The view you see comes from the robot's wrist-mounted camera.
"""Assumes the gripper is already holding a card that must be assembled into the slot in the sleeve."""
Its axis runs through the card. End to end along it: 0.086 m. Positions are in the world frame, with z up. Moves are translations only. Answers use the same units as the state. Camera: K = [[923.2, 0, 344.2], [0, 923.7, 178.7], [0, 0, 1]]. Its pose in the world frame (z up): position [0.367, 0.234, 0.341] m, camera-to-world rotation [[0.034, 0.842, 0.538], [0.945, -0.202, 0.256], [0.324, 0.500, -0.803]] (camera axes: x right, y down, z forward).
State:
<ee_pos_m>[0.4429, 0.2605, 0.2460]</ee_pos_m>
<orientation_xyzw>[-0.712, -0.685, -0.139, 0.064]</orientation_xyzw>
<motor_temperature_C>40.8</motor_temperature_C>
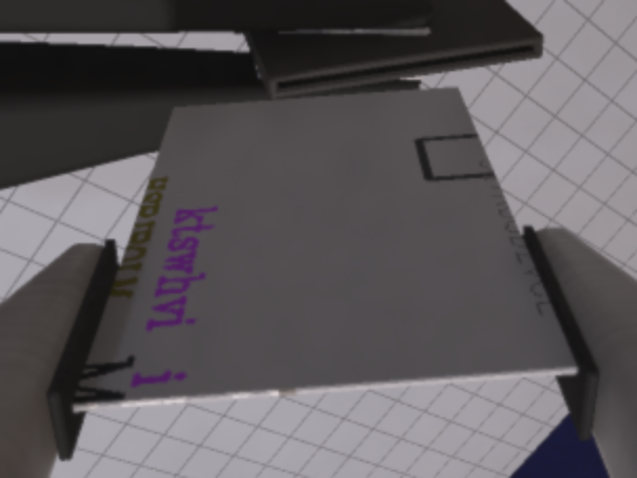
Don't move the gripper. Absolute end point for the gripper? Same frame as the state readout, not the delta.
[0.4429, 0.2605, 0.2460]
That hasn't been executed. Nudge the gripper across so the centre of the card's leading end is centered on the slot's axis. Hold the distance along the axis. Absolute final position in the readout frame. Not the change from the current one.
[0.4434, 0.2820, 0.2475]
